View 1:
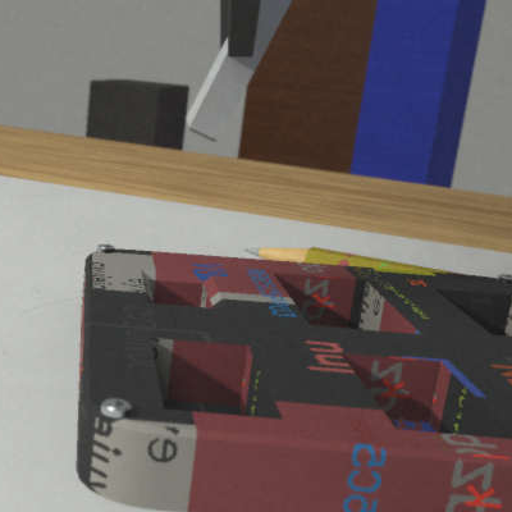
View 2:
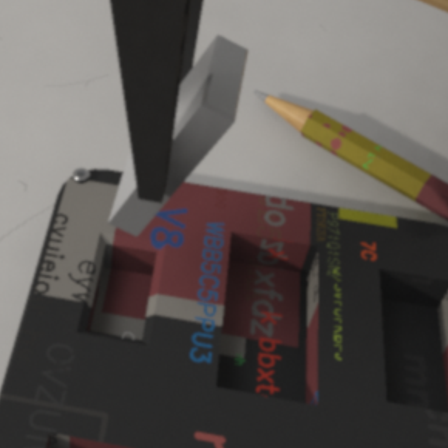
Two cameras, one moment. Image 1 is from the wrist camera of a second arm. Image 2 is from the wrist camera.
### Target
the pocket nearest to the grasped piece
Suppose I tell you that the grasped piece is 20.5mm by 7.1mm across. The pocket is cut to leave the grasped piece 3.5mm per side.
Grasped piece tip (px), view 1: (199,131)
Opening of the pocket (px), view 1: (181,288)
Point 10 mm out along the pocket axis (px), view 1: (185,248)
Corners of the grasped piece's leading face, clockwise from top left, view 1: (187,122), (208,132), (213,141), (190,130)
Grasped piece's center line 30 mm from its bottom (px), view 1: (263,8)
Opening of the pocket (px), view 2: (123,285)
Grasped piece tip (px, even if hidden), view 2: (131,196)
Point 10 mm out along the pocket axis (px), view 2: (125,263)
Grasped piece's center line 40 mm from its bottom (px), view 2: (216,87)
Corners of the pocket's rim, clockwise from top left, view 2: (106,239), (157,247), (142,337), (86,327)
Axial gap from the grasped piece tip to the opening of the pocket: 38.3 mm
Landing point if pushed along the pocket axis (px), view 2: (122,291)
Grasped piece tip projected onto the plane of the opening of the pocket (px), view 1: (181,289)
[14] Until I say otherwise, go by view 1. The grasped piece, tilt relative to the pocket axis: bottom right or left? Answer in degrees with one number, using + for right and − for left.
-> -21
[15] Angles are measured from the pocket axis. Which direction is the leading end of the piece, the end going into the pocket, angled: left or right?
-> left
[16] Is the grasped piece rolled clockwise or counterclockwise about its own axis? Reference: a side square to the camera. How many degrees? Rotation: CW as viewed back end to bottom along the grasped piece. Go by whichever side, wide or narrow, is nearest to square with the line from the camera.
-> Counterclockwise, 5°
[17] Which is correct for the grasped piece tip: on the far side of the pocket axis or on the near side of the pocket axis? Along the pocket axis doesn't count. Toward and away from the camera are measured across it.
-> Near side
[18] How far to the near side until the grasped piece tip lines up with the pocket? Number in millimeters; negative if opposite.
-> -1.6
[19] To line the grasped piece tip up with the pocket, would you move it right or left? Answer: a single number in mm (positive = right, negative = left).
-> -0.2
